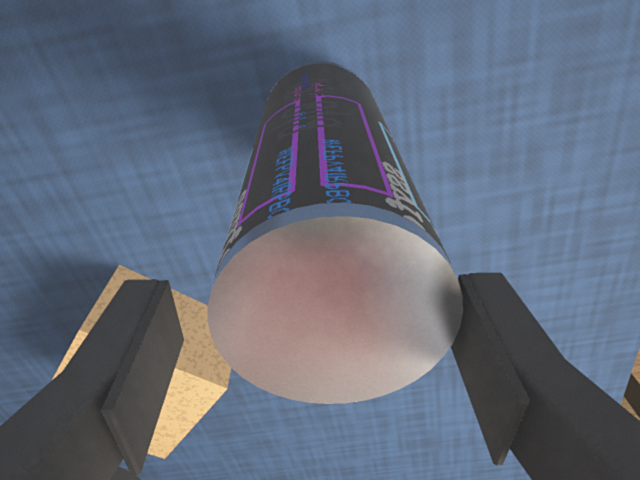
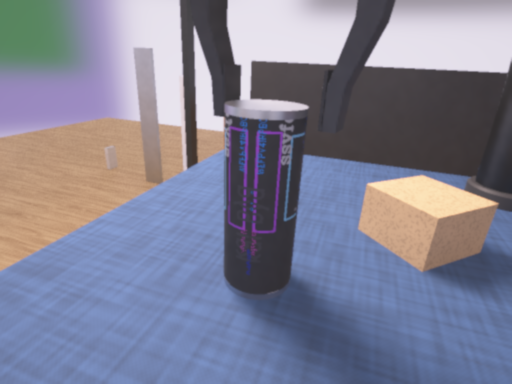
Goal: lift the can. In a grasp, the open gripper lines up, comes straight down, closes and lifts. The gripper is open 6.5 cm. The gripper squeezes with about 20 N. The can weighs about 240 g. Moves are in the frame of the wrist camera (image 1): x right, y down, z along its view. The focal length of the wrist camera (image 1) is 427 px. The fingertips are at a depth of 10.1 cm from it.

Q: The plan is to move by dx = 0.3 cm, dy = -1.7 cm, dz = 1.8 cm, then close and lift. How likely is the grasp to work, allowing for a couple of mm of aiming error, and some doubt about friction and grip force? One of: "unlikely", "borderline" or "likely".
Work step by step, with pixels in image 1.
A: Open fingertips: (207, 238) and (440, 234)
Their height above the table: 9.9 cm
Way in: clear.
The fingers overlap it by 3.5 cm from their tips.
Width at the pads: 5.2 cm
Once gripped, the pads press on it head-on.
Weight: about 240 g
Center of mass: (325, 183), 0.1 cm horizontally from the middle of where it's gripped
The pads can hold that.
Answer: likely
